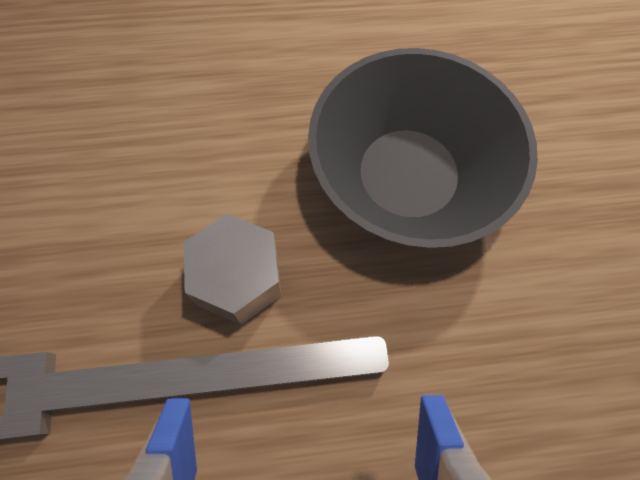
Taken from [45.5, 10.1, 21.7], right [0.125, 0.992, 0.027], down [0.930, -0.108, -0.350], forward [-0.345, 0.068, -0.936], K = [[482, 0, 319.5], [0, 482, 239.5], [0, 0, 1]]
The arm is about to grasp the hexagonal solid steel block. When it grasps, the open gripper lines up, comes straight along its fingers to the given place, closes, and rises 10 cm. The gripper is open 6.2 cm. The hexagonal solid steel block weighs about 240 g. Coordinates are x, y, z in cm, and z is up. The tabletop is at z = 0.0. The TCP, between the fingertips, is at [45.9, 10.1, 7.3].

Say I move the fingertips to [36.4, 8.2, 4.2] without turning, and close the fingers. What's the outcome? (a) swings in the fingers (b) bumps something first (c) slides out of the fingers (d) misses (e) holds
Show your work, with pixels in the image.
Open fingertips: [156, 185] and [311, 185]
Their height above the table: 4.2 cm
Way in: clear.
Between the pads: nothing. They close 1.6 cm to the side of it.
Answer: d

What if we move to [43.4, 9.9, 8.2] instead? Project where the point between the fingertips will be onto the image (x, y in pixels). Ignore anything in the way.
[291, 340]

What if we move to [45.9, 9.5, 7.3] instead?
[287, 436]

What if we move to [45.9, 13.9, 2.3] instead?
[406, 416]

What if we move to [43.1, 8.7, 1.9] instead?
[264, 360]

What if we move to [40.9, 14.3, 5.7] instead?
[411, 264]

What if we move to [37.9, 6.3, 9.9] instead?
[141, 148]
